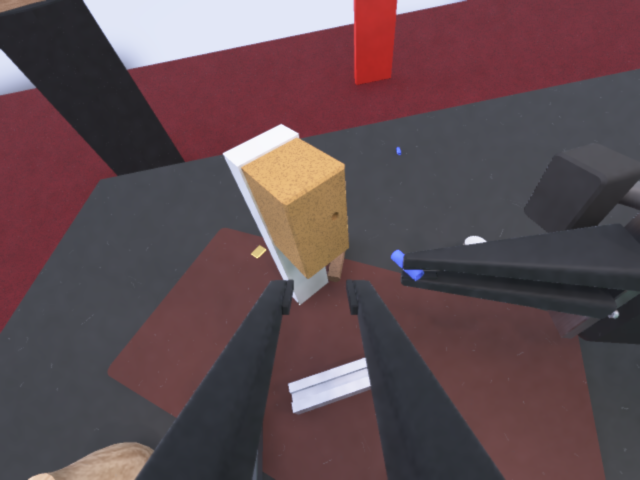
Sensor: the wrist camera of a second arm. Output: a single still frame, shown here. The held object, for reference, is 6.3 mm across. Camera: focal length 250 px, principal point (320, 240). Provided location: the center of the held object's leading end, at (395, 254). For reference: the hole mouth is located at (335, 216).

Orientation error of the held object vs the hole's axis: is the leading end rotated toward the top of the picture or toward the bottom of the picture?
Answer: up

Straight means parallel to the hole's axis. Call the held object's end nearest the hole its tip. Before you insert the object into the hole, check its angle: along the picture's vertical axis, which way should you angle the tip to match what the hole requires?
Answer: Down

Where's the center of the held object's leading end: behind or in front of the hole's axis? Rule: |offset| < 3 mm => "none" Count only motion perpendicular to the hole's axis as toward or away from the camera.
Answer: in front

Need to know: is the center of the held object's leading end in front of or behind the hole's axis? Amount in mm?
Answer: 5.2 mm in front
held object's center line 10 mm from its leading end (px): (408, 266)
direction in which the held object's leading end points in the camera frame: [-0.50, -0.58, 0.64]
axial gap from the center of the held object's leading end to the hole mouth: 51.4 mm
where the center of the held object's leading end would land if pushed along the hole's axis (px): (334, 209)
